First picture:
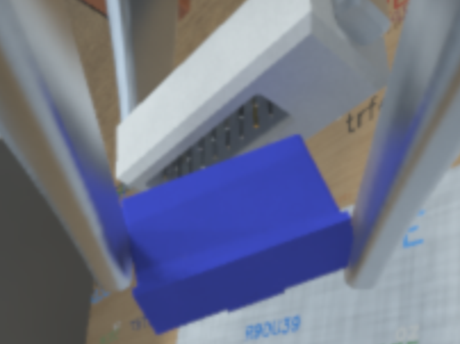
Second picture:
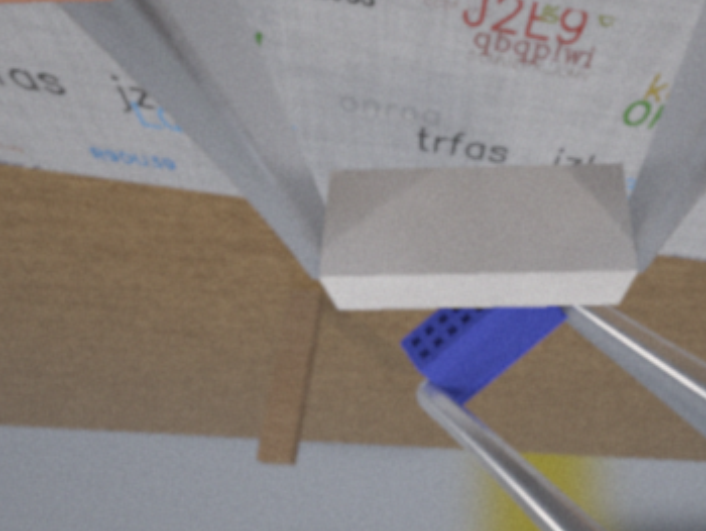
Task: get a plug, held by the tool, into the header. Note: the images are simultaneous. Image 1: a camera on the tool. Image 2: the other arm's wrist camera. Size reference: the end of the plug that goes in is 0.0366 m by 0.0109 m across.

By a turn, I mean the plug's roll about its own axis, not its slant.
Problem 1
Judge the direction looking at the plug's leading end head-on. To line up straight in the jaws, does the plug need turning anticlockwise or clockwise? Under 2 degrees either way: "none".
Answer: anticlockwise
